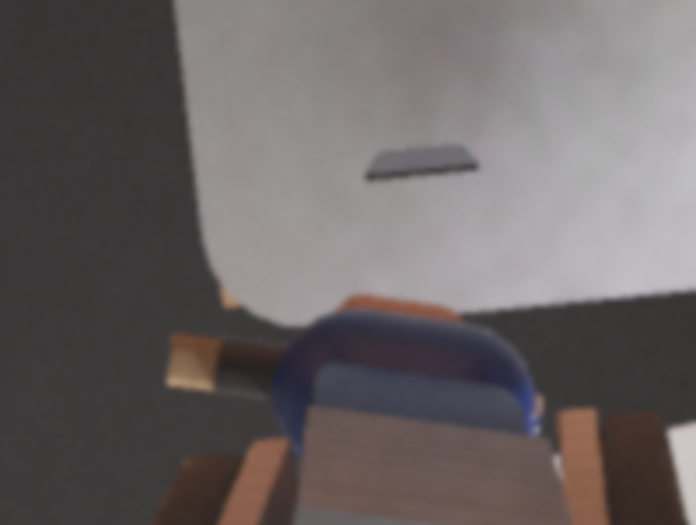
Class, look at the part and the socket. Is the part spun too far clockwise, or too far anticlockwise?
clockwise

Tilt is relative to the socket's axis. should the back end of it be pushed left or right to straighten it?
left

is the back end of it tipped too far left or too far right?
right

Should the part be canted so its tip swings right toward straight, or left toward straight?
Right

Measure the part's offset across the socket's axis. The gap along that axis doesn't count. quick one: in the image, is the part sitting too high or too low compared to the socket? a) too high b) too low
b
